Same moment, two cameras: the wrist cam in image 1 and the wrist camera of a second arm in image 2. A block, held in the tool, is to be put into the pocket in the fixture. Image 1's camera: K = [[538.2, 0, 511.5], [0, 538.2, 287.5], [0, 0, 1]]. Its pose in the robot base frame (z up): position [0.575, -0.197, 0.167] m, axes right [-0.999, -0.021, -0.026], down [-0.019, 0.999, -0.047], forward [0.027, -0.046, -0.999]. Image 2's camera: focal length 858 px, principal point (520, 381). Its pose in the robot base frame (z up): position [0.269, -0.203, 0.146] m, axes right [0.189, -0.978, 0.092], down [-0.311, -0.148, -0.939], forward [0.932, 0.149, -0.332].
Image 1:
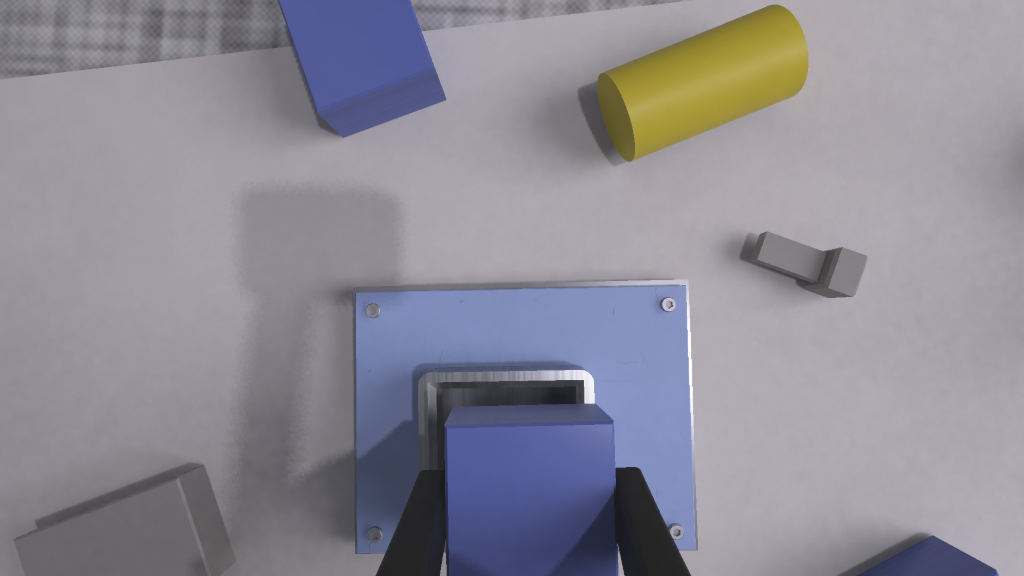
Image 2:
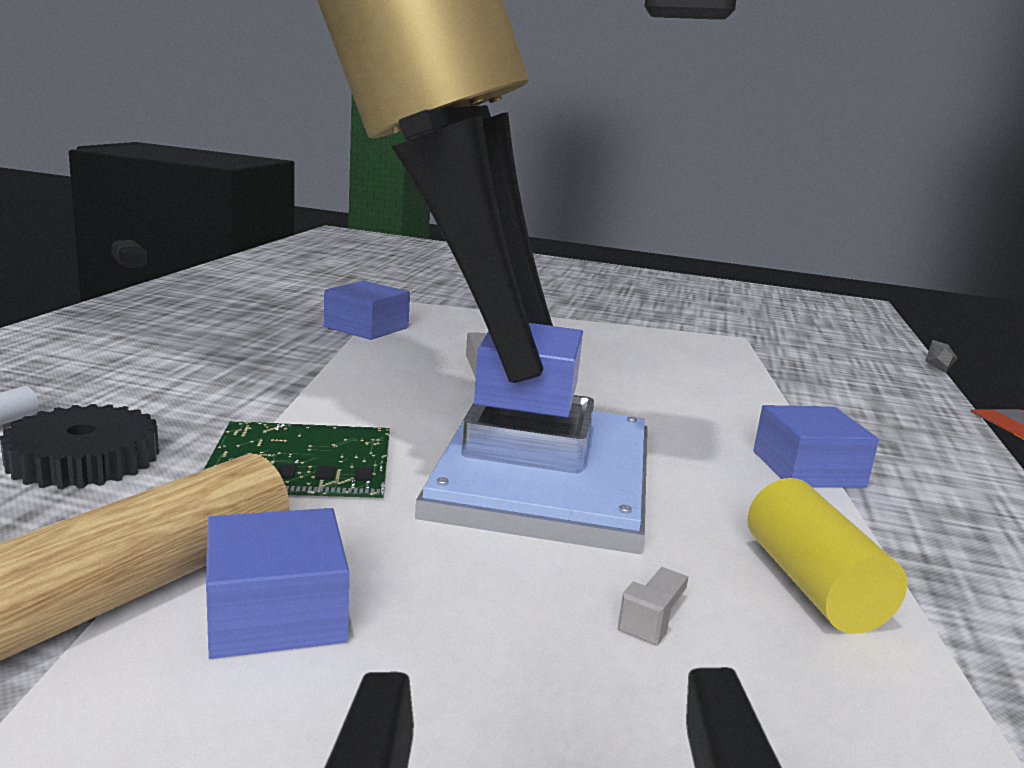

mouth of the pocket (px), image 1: (507, 460)
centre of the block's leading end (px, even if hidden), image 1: (526, 476)
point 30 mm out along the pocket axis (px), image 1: (502, 500)
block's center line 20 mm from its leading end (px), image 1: (530, 505)
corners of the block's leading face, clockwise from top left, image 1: (456, 408), (592, 405), (596, 544), (458, 549)
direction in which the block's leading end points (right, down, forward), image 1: [-0.02, 0.05, 1.00]
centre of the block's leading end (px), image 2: (527, 393)
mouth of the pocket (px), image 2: (532, 409)
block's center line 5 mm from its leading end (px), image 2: (528, 381)
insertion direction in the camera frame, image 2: [-0.09, 0.94, 0.33]
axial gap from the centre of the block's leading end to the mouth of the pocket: 7.9 mm
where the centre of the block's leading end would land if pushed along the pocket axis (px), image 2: (525, 413)
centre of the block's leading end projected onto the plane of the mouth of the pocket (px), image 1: (526, 467)
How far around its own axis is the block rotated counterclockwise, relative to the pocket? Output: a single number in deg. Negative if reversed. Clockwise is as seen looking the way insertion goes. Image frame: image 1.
0
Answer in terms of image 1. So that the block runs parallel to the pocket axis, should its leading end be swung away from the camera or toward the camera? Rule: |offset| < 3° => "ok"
ok
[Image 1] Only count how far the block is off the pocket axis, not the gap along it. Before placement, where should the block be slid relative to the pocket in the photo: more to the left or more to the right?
It should be slid more to the left.
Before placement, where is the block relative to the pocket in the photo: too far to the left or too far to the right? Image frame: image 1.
It's too far to the right.
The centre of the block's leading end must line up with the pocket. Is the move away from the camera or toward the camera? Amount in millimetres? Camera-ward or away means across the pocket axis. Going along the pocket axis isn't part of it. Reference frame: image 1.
toward, 1.4 mm
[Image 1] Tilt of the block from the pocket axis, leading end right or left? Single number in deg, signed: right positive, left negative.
-3
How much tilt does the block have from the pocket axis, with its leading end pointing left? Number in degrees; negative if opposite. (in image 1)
3
